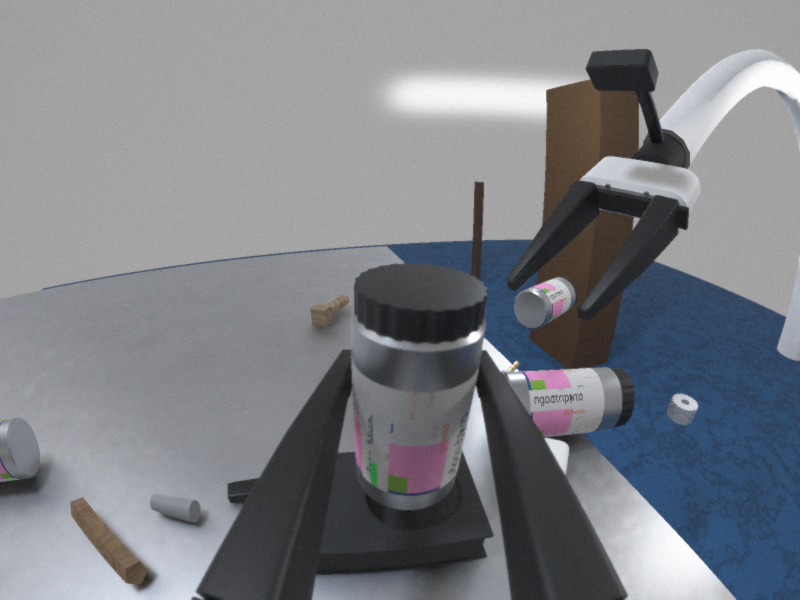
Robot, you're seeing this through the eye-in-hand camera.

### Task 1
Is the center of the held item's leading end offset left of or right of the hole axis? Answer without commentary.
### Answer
Left
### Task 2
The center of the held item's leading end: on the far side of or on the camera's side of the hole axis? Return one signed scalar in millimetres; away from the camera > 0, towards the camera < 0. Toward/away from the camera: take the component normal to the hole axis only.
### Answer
-3
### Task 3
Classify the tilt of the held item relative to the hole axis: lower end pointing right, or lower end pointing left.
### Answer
Left
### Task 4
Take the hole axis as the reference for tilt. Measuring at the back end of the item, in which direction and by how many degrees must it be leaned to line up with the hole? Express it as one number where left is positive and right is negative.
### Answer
+3°
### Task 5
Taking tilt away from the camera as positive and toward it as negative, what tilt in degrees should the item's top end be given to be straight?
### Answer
+3°
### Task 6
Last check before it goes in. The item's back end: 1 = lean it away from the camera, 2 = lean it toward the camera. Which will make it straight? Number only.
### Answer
1
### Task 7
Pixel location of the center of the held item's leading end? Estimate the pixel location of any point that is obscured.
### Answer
(406, 472)
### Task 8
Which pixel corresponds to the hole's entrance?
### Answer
(411, 491)
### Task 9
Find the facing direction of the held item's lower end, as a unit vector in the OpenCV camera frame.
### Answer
[-0.05, 0.91, 0.42]
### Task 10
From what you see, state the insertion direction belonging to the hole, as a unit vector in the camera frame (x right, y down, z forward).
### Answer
[0.01, 0.93, 0.37]
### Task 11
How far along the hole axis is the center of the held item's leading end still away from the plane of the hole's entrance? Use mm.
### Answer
20 mm
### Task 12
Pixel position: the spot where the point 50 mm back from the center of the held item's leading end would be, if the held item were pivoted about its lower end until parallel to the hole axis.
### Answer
(405, 399)
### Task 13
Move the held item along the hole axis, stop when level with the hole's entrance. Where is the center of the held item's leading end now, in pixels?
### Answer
(406, 494)
